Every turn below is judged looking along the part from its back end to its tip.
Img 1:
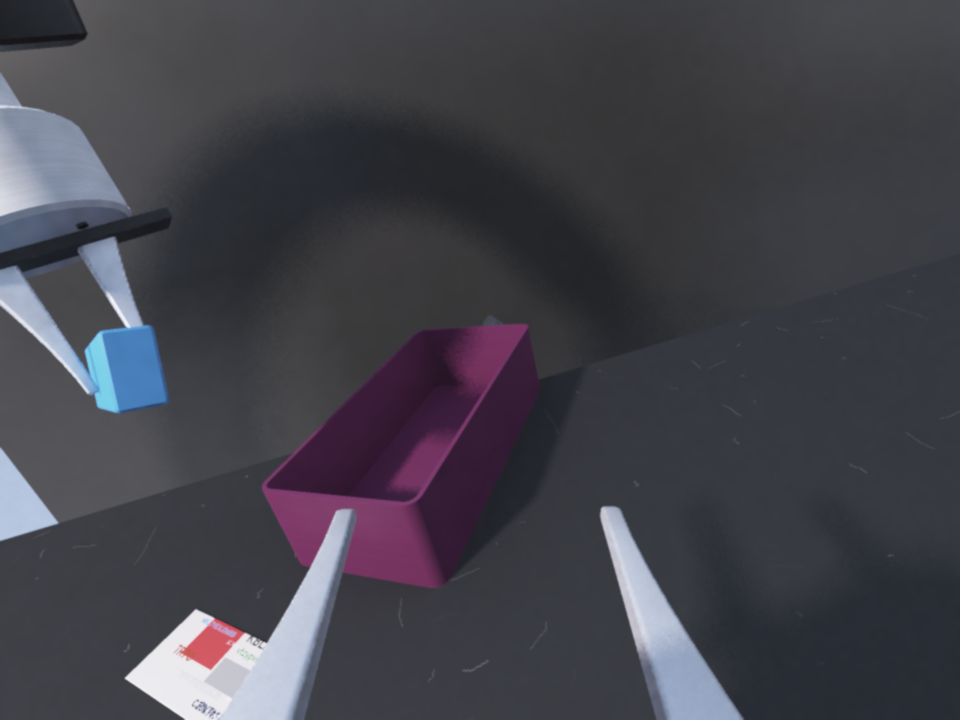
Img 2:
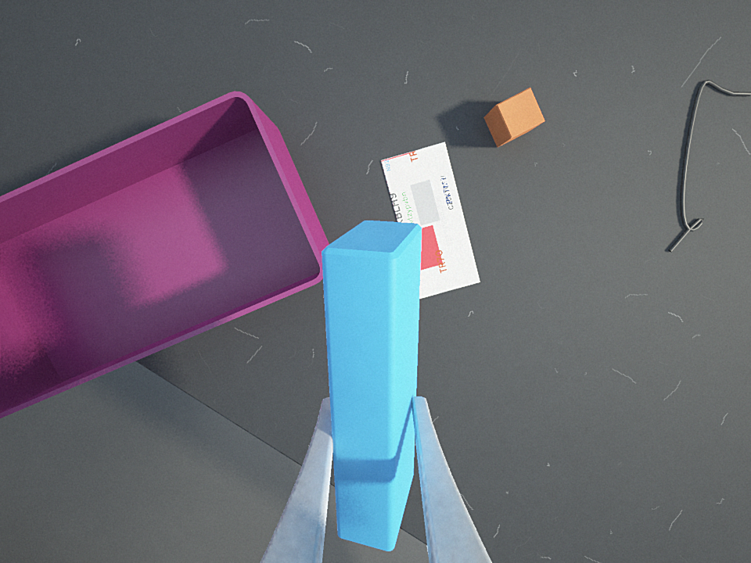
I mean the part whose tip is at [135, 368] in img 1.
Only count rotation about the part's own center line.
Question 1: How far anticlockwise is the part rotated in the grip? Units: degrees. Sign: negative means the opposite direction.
17
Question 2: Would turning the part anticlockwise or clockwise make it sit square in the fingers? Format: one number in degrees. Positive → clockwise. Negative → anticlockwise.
17
